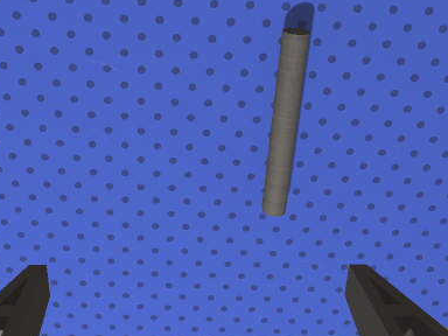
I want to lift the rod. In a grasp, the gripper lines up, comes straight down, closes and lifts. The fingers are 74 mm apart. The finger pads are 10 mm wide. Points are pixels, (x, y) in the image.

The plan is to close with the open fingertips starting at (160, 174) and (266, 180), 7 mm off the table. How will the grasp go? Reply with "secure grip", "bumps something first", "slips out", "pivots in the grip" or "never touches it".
bumps something first
